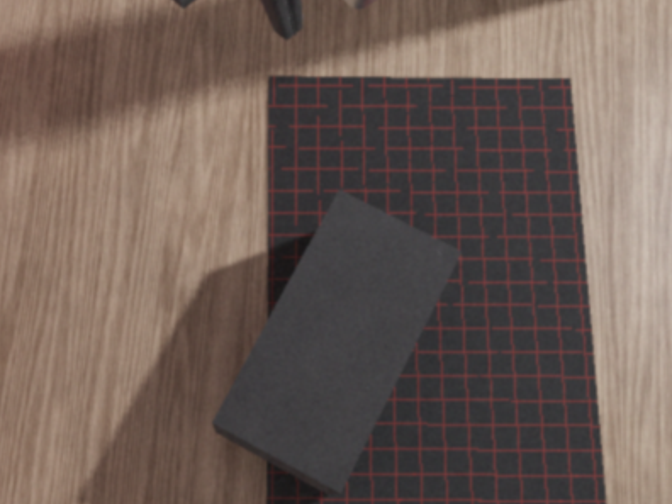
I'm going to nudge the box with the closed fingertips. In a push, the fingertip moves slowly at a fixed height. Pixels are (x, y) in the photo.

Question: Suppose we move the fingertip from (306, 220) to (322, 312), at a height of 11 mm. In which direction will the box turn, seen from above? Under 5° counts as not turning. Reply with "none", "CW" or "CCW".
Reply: CW
